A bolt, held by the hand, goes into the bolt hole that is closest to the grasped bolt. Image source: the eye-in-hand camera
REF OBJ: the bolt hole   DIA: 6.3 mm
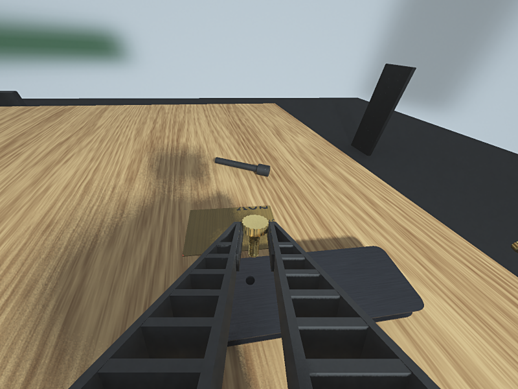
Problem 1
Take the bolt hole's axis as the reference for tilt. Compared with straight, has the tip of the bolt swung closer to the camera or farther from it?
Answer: closer

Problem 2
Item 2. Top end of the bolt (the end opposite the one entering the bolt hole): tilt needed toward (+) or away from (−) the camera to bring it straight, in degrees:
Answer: 16°

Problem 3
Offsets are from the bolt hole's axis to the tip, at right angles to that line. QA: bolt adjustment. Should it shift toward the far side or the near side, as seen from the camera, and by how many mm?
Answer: Near side, 1.3 mm

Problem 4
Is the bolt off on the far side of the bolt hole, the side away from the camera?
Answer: Yes
